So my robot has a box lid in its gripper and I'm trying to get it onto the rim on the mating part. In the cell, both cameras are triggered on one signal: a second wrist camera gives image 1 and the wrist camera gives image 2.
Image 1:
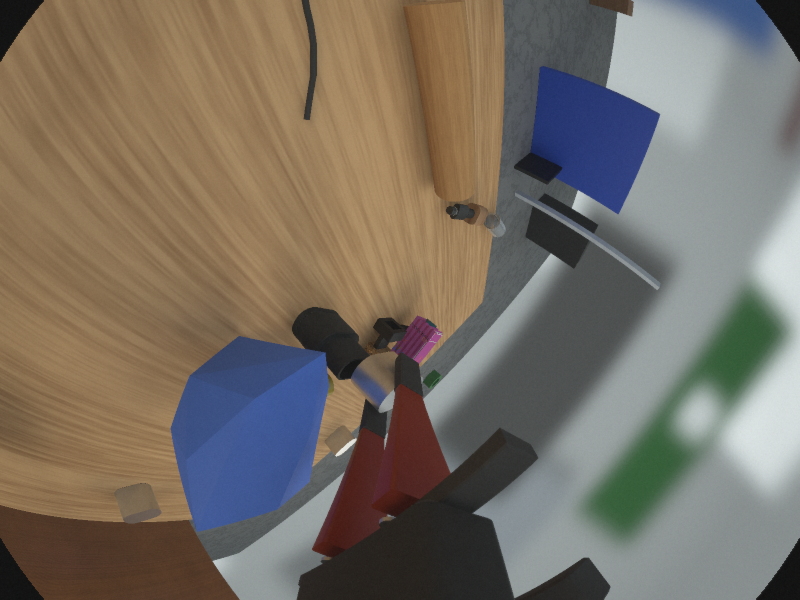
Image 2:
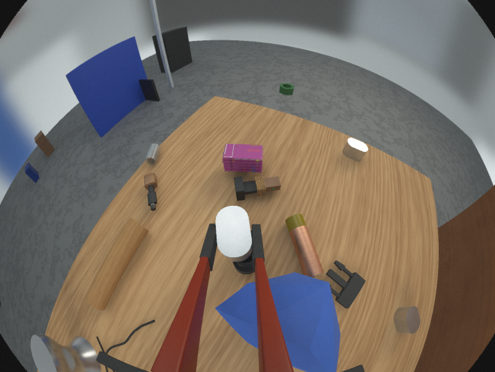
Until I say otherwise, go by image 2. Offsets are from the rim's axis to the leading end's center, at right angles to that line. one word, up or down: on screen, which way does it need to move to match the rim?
down

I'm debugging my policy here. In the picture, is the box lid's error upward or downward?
Upward

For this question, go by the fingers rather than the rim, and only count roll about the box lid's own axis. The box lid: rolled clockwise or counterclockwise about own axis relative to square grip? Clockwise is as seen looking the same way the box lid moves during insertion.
counterclockwise

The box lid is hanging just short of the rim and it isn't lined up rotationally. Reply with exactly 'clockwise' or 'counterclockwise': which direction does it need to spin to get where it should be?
clockwise

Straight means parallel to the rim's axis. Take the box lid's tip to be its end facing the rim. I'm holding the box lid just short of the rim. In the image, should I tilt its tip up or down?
Down

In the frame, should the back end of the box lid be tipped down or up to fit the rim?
up

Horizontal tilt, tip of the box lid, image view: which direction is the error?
Right

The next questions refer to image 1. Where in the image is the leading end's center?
[374, 367]

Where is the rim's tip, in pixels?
[356, 369]

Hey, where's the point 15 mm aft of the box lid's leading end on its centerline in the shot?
[390, 383]

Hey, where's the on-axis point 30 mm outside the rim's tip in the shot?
[389, 403]

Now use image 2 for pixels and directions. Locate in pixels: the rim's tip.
[245, 246]

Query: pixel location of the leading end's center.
[236, 239]

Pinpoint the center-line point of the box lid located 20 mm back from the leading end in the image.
[233, 232]

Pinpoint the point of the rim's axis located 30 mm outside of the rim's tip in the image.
[244, 236]

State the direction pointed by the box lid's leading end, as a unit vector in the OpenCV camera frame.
[0.04, 0.52, 0.86]

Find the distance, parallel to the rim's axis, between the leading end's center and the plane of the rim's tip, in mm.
7.0 mm

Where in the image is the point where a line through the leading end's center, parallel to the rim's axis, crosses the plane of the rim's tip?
[236, 241]

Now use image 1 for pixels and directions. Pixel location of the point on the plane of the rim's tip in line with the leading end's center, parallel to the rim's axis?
[367, 359]
